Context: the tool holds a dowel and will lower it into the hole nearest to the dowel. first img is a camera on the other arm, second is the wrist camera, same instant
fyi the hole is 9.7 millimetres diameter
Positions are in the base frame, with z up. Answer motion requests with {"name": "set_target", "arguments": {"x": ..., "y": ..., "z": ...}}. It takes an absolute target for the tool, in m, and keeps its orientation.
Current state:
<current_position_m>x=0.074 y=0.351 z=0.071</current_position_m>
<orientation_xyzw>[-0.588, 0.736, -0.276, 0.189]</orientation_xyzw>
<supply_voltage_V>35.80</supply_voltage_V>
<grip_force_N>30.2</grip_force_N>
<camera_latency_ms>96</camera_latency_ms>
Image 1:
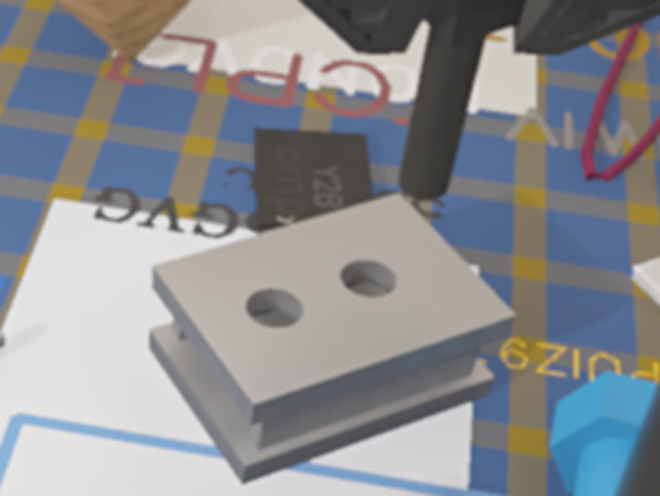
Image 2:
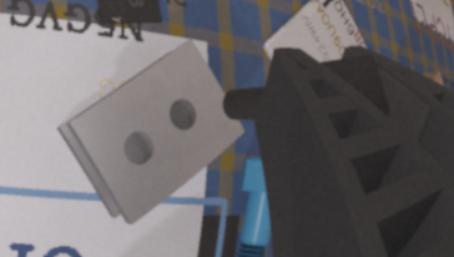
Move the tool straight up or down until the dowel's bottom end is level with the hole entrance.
{"name": "set_target", "arguments": {"x": 0.074, "y": 0.351, "z": 0.052}}

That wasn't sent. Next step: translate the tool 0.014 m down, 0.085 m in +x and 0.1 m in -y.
{"name": "set_target", "arguments": {"x": 0.159, "y": 0.251, "z": 0.057}}
